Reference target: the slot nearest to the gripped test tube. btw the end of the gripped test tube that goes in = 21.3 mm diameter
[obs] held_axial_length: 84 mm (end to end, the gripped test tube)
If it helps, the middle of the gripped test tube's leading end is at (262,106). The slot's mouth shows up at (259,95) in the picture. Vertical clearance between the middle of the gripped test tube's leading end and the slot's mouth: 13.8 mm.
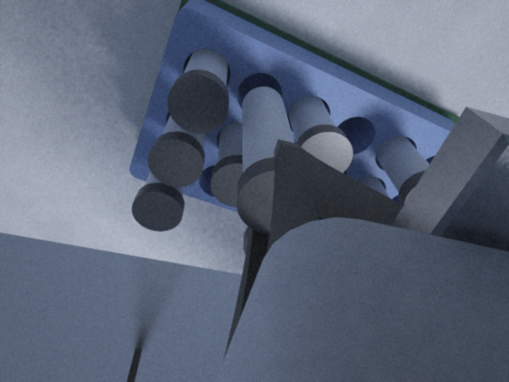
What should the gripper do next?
It's lined up and straight, so guide it straight in.
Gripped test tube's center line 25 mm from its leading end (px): (265,126)
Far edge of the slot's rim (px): (262,116)
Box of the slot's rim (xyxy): [237, 72, 282, 117]
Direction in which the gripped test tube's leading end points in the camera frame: [-0.02, -0.56, 0.83]
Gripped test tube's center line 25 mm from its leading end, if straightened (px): (265,126)
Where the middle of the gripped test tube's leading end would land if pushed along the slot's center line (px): (261,96)
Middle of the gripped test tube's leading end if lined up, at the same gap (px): (260,105)
